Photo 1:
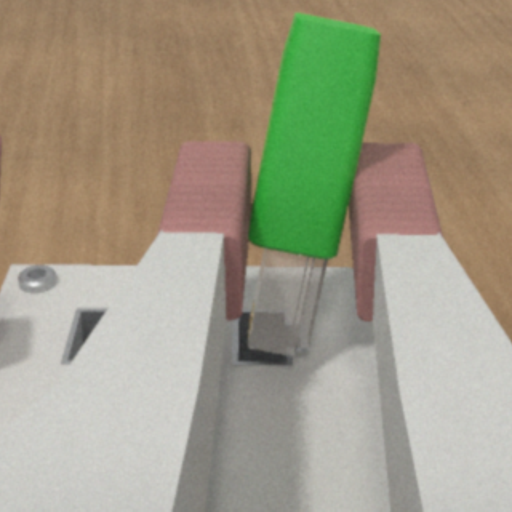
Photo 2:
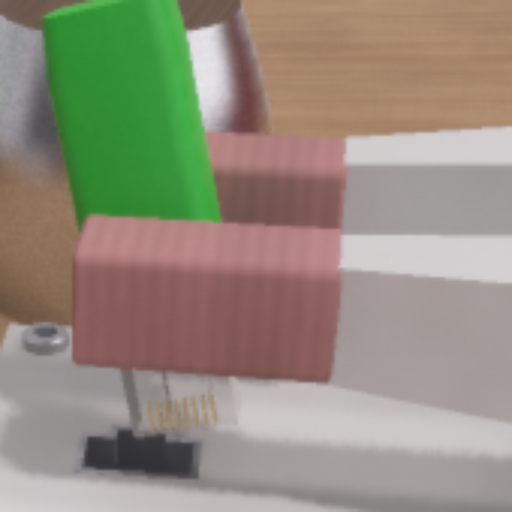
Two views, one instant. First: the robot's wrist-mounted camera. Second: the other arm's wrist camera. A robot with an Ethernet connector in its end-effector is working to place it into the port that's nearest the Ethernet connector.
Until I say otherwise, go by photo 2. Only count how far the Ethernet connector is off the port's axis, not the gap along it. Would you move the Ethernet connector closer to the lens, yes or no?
Yes

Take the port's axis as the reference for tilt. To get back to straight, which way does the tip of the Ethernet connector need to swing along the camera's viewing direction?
Away from the camera

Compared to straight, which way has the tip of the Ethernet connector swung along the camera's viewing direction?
Toward the camera

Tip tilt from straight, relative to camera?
11° toward the camera.

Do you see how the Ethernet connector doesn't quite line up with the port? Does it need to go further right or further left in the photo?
It needs to go further left.

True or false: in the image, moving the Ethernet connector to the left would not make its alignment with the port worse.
True

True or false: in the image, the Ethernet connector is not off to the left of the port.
True

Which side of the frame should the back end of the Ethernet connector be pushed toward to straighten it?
Right

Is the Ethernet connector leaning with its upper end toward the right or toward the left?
Its upper end is leaning toward the left.

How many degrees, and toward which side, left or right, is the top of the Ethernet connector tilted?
13 degrees, left
